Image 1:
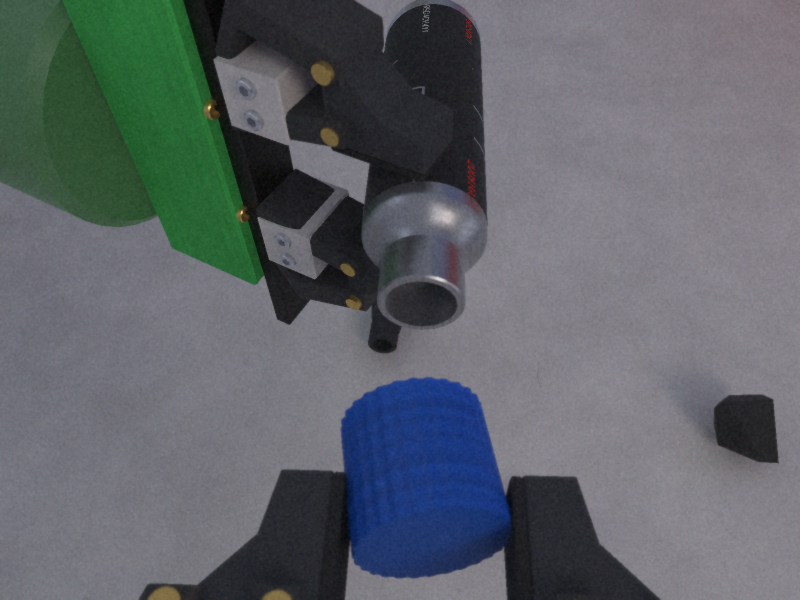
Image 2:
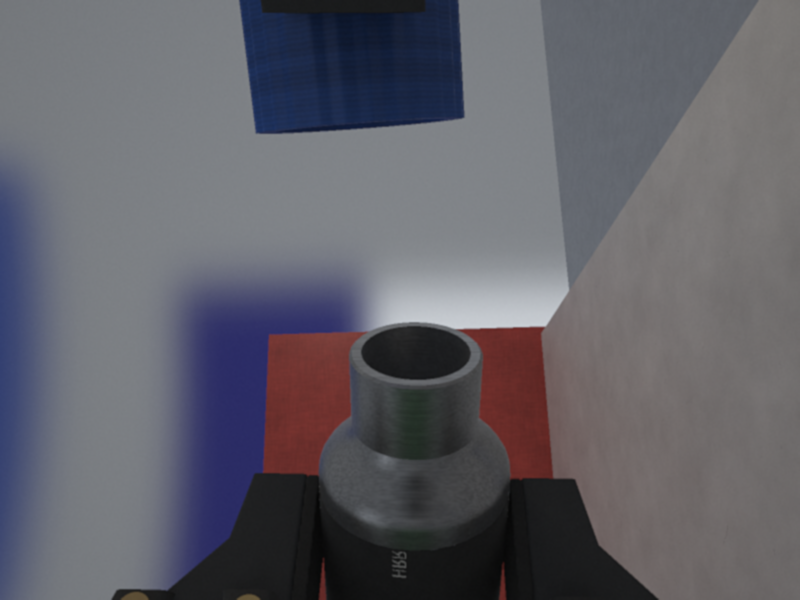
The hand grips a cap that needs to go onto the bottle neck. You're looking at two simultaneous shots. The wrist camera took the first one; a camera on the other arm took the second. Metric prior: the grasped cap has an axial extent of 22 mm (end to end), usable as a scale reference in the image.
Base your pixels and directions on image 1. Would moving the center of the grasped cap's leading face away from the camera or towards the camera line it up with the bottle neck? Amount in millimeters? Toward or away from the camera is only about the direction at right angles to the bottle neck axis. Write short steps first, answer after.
Image 1: leading end at [411, 420], bottle neck at [421, 304]
Image 2: leading end at [360, 126], bottle neck at [415, 350]
Let g be the gap along the axis, d the offset away from image 1's camera, and s the offset to the right in image 1
s ≈ -0.7 mm
In image 1 it looks 20.1 mm out along the axis: 0.79 g + 0.61 d = 20.1
In image 2 it looks -7.0 mm across the axis (right is positive): 1.0 d + 0.03 s = -7.0
Solving: g = 30.8 mm, d = -7.0 mm
Answer: away, 7.0 mm
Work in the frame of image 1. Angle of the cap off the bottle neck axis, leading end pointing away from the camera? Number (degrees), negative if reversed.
5
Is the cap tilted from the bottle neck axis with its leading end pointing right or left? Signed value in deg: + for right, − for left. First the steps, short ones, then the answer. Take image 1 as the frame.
Leading end at [411, 420]
20 mm back along its center line: [431, 531]
If it were straight, that would be at [405, 536]
The difference has a component of 24.9 px right
At about 6.5 px/mm, that's 24.9 / 6.5 = 3.8 mm
Its tail end leans asin(3.8 / 20) = 11° that way, so its leading end points left
Answer: -11
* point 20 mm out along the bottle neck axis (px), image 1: [417, 386]
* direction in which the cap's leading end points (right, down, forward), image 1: [-0.14, -0.72, 0.68]
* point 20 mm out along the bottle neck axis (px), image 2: [417, 213]
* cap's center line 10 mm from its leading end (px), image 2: [353, 37]
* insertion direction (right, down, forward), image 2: [-0.01, 0.91, 0.42]
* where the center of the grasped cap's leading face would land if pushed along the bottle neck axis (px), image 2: [366, 351]
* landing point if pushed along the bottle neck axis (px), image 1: [418, 283]
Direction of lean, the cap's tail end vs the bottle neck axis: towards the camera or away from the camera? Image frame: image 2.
away
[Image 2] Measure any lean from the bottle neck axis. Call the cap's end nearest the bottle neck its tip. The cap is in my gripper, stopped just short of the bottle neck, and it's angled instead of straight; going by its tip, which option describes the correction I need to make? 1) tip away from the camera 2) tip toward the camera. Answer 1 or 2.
1
